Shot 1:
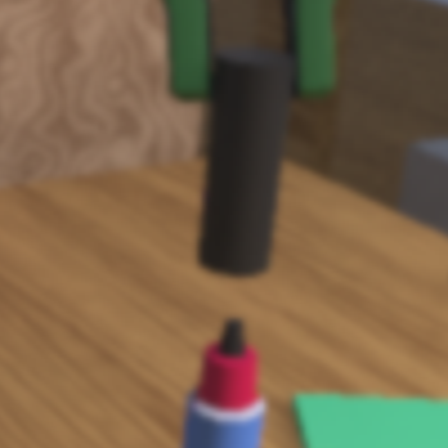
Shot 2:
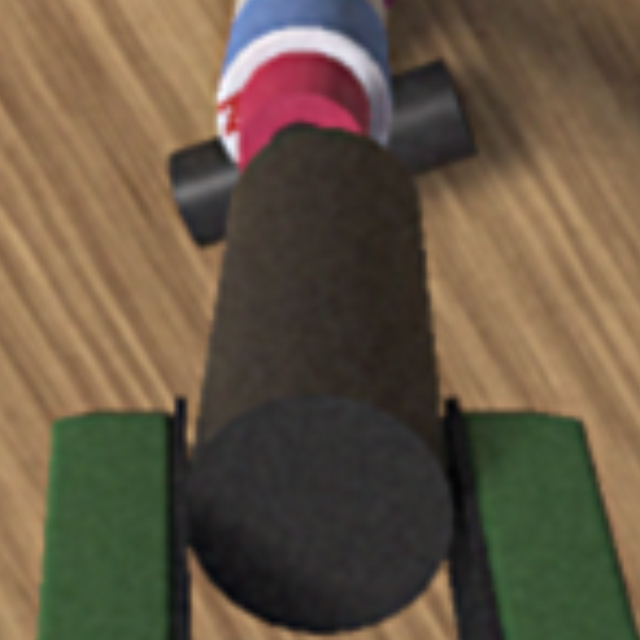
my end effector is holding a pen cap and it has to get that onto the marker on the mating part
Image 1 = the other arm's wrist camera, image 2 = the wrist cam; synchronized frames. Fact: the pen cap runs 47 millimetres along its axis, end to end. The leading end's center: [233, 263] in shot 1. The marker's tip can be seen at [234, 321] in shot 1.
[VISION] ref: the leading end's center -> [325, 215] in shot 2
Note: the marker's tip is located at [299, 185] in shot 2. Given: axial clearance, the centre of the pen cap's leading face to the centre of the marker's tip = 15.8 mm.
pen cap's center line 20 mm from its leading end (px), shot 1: [242, 178]
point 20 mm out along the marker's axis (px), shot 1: [243, 240]
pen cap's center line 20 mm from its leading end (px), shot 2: [322, 318]
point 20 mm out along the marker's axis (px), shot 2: [293, 273]
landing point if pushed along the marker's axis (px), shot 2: [326, 150]
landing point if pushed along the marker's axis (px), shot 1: [226, 327]
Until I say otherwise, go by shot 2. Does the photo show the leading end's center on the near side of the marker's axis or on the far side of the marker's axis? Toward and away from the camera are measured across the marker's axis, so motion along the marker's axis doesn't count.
near side
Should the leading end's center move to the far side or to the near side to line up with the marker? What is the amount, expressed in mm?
3.7 mm to the far side
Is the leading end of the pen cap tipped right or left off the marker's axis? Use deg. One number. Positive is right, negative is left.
0
